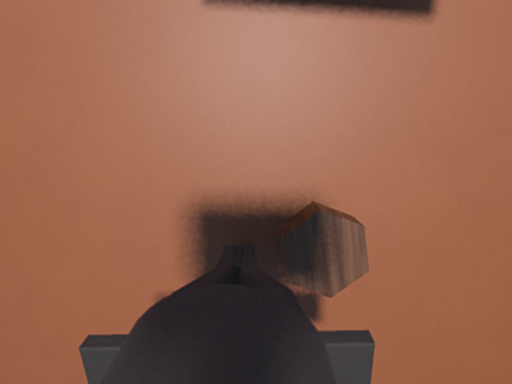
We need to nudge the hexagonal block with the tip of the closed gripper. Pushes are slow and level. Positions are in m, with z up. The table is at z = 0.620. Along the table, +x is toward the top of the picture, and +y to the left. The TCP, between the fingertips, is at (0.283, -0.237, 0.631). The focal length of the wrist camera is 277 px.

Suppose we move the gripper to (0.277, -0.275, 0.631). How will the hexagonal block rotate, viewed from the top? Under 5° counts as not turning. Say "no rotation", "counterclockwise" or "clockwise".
counterclockwise

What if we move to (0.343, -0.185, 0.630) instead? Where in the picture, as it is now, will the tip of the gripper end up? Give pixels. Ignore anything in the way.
(130, 143)

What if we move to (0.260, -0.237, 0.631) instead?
(240, 303)

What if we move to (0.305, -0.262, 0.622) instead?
(288, 216)
